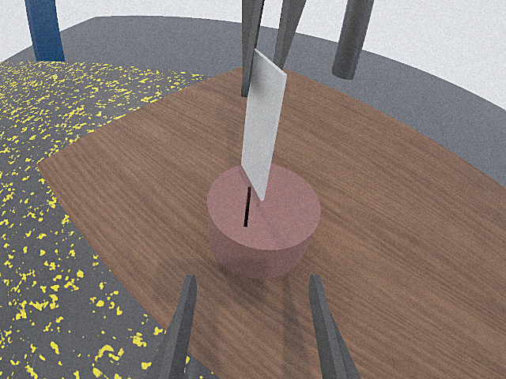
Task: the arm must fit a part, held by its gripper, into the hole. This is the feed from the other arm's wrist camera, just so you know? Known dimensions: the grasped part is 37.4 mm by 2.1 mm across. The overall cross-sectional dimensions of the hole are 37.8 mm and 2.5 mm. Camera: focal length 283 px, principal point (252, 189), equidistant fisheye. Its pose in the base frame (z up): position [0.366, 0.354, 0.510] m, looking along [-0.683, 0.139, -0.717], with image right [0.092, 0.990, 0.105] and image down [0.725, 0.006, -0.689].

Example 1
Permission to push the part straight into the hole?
No. Twist the part 26° clockwise, as seen from its top. Move the part 6.8 mm toward the camera. Then push it straight in.
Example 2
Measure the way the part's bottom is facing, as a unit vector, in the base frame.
[0.00, 0.01, -1.00]
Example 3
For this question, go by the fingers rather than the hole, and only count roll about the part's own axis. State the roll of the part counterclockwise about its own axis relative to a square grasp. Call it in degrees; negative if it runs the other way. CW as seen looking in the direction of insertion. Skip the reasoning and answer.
28
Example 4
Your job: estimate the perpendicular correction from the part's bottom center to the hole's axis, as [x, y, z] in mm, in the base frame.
[6.6, -1.6, 0.0]
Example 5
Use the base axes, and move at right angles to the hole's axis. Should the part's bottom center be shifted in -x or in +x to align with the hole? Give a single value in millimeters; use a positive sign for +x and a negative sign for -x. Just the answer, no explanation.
6.6
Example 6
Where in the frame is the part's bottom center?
(251, 181)
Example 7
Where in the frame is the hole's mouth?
(247, 205)
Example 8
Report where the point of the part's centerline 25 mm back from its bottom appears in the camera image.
(255, 153)
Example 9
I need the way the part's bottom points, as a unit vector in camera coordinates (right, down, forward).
[-0.10, 0.69, 0.72]
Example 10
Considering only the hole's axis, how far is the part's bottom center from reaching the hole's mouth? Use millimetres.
17.7 mm
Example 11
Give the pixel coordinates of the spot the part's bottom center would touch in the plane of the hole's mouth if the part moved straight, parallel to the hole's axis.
(249, 198)
